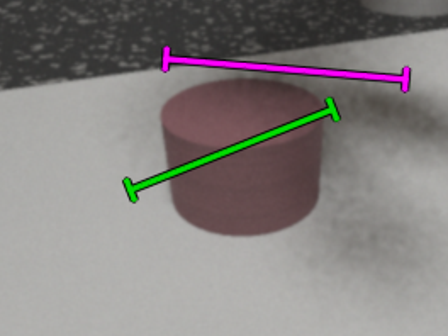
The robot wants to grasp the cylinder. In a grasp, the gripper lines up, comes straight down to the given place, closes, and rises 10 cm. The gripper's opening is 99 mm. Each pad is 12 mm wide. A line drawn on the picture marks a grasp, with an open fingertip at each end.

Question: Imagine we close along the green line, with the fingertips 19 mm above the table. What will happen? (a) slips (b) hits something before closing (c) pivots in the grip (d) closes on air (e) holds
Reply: e
